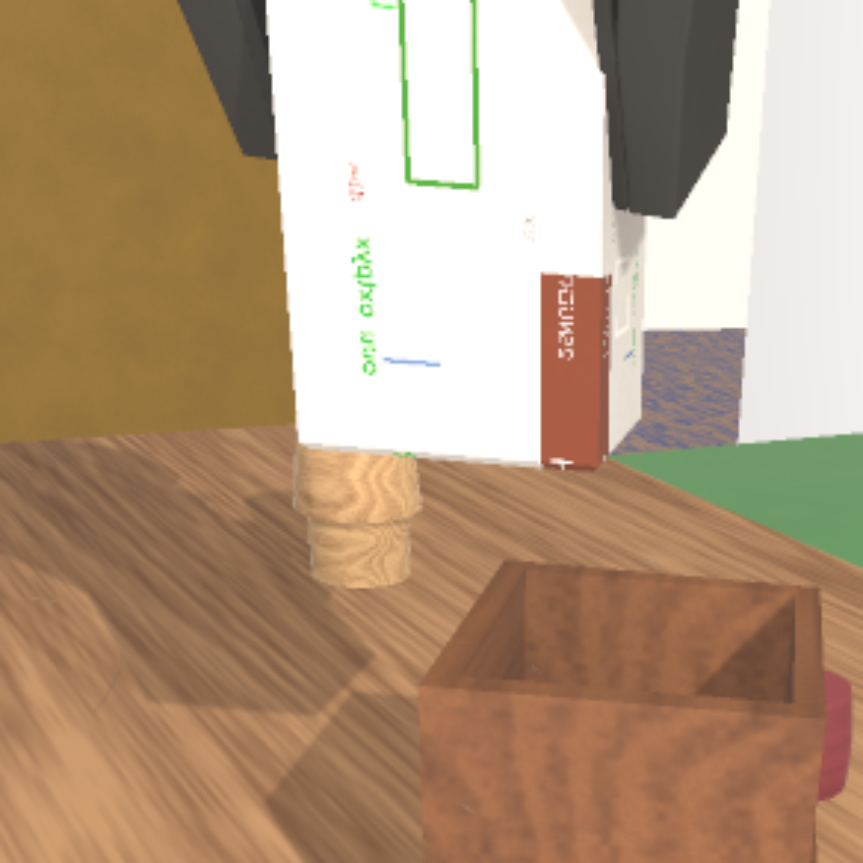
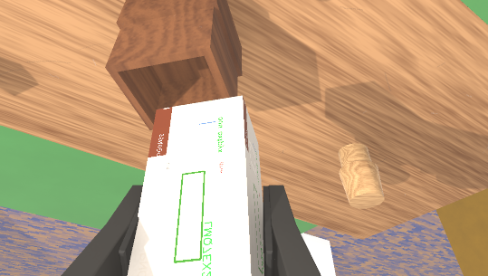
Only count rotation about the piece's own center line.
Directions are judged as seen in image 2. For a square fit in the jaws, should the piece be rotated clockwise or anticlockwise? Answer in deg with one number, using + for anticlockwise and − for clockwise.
-10.2
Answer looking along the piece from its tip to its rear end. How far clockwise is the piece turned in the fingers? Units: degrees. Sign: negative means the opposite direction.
+10.2
